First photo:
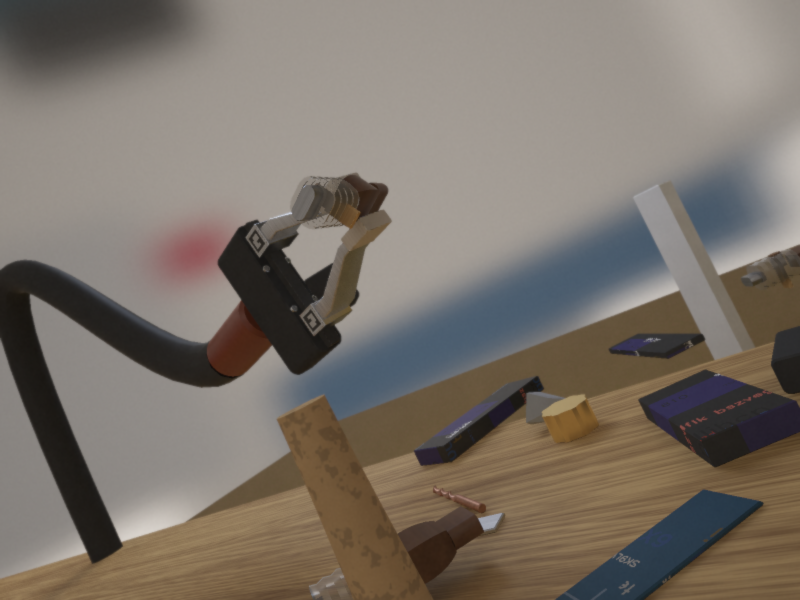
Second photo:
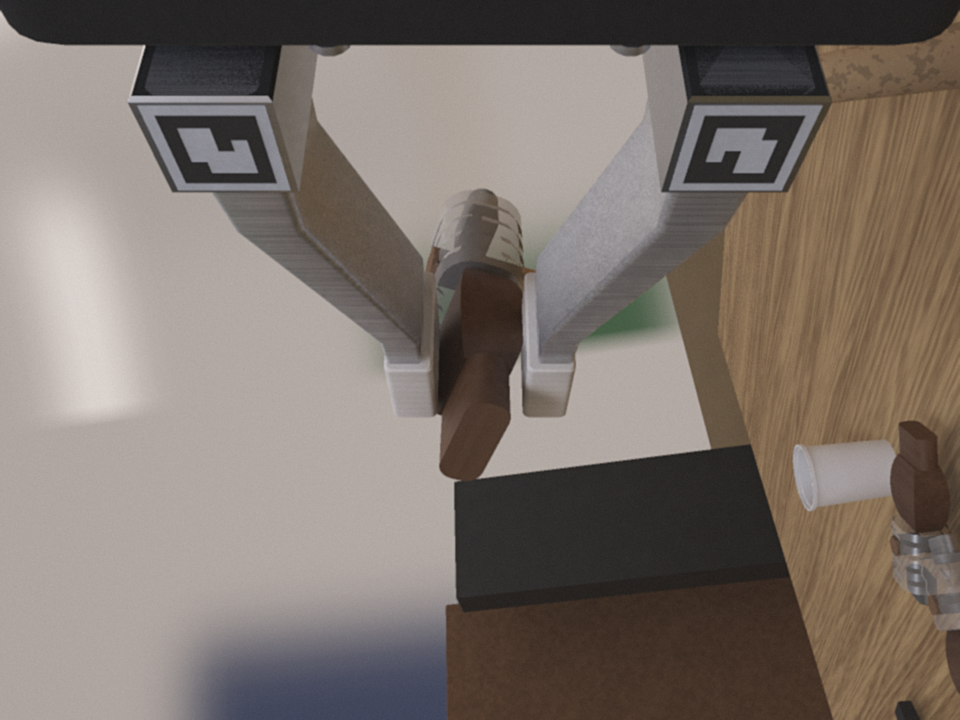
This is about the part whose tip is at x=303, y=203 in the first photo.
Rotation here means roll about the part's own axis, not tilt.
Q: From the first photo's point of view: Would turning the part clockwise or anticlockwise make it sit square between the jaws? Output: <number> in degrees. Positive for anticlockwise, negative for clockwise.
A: -19
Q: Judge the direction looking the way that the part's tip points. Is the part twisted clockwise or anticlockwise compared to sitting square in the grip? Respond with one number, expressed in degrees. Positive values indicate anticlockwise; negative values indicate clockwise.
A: -19
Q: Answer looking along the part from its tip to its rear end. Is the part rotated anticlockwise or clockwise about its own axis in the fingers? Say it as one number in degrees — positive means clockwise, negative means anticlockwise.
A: -19
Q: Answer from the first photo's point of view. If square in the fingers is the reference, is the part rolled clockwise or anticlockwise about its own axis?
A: anticlockwise
